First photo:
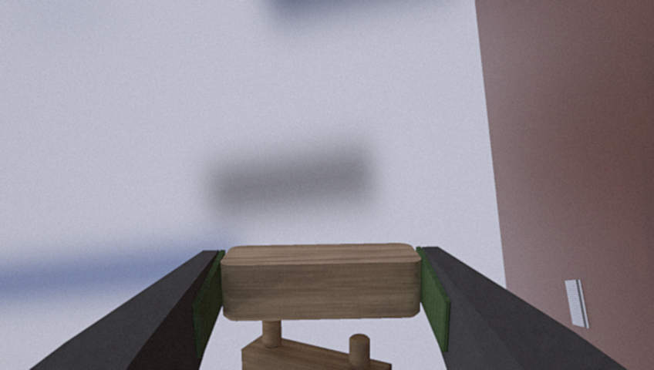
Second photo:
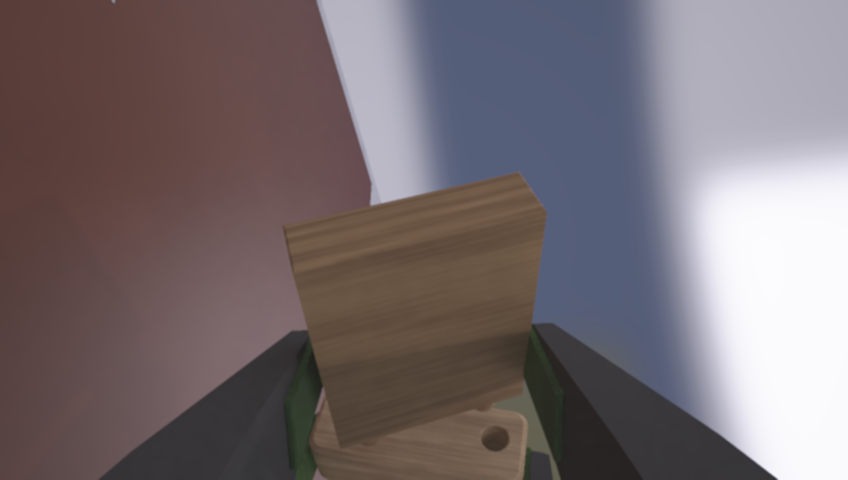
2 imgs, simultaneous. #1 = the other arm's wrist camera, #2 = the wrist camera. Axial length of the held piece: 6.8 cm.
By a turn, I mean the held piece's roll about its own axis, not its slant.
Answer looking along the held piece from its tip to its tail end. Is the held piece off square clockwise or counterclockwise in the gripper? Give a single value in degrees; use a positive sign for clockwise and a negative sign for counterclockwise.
16
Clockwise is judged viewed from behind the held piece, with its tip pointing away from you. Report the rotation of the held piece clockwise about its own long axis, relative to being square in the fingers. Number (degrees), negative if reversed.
-16
